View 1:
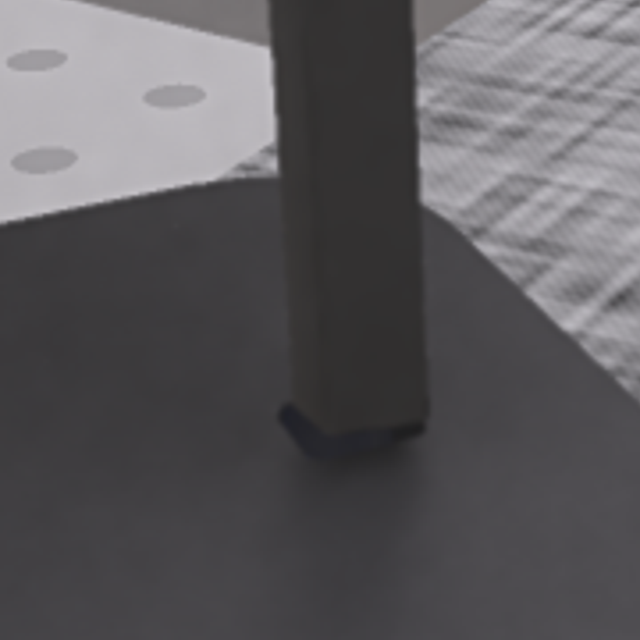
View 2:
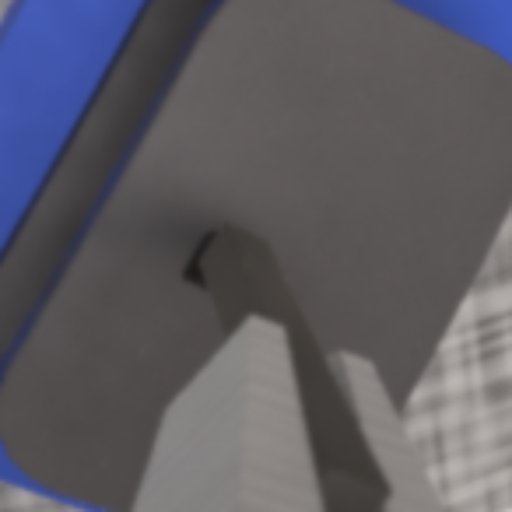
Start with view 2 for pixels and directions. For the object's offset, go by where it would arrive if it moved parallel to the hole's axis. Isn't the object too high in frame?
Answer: Yes
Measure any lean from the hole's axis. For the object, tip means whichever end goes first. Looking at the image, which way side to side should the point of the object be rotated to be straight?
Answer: Left
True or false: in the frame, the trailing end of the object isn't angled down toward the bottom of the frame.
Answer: False
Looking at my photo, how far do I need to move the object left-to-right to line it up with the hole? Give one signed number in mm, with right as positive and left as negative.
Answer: -2 mm
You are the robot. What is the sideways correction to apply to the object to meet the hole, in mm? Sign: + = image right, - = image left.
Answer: -2 mm
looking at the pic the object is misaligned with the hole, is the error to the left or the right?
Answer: to the right
